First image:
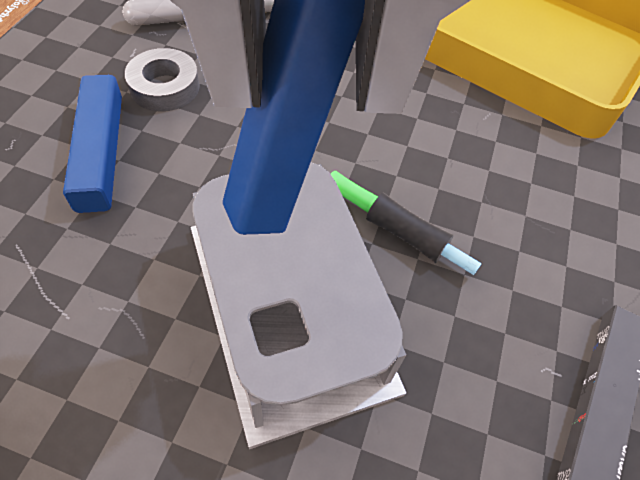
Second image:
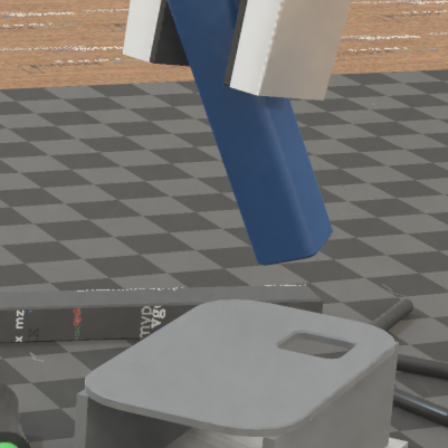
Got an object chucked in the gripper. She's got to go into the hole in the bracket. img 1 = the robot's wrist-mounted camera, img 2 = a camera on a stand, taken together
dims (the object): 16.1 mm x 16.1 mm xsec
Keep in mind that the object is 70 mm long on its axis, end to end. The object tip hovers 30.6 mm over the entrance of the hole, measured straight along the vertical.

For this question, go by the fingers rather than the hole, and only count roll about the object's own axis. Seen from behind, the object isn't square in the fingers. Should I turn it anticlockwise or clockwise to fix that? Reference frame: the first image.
clockwise
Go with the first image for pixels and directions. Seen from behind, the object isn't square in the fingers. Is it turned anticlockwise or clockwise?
anticlockwise
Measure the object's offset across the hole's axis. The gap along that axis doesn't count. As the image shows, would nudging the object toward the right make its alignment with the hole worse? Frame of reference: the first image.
No
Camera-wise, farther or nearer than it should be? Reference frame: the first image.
Farther
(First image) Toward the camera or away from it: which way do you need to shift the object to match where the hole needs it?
Toward
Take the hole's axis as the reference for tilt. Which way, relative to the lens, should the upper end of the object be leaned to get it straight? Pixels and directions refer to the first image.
Toward the lens
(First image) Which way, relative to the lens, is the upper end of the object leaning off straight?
Away from the lens
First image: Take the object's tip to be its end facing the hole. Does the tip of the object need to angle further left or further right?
Further right
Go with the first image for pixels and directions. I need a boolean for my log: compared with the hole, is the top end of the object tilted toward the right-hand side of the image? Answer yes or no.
yes
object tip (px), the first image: x=253, y=217
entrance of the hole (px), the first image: x=278, y=326
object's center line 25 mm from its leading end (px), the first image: x=275, y=145
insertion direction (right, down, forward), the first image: [-0.06, 0.54, 0.84]
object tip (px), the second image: x=296, y=249
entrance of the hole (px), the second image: x=316, y=344
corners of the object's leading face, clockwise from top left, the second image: x=279, y=242, x=333, y=232, x=313, y=257, x=259, y=266
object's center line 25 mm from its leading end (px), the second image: x=264, y=154
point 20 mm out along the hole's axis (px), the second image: x=323, y=268
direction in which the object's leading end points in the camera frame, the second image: [0.33, 0.89, 0.32]
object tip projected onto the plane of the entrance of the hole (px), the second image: x=285, y=369
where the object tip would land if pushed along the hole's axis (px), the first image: x=257, y=269
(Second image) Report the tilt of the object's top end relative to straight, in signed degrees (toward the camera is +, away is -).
+4°
